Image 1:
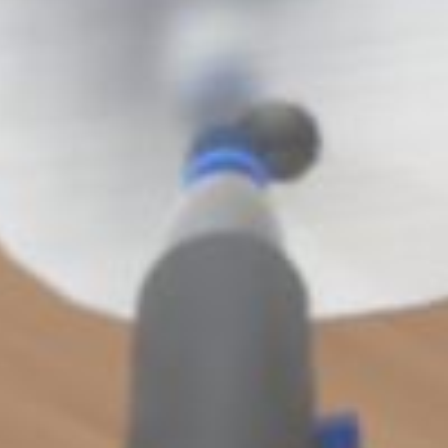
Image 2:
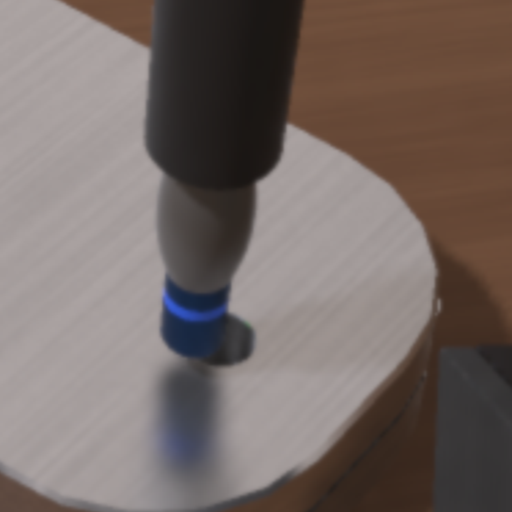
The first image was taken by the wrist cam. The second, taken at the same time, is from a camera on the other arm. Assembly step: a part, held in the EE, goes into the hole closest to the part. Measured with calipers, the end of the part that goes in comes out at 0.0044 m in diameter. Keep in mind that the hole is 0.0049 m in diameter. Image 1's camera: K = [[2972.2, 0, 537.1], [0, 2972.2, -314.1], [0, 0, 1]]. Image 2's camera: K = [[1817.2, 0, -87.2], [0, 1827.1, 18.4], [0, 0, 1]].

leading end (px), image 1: [226, 159]
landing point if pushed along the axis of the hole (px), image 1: [226, 142]
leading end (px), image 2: [192, 334]
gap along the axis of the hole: 2.6 mm
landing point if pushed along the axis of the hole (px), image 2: [190, 358]
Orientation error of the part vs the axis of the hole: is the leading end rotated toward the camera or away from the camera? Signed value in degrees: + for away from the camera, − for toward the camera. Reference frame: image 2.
+1.8
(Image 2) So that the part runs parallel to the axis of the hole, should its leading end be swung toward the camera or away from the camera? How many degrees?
1.8° toward
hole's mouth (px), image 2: [219, 338]
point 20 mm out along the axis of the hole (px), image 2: [235, 127]
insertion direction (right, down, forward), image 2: [0.06, 0.78, 0.63]
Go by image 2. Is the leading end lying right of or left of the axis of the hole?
left
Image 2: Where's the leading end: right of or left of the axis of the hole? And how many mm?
1.9 mm left
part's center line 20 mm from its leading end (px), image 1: [223, 324]
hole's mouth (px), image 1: [277, 143]
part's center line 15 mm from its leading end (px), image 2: [208, 182]
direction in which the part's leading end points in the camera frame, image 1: [-0.09, -0.24, 0.97]
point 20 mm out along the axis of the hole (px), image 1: [283, 286]
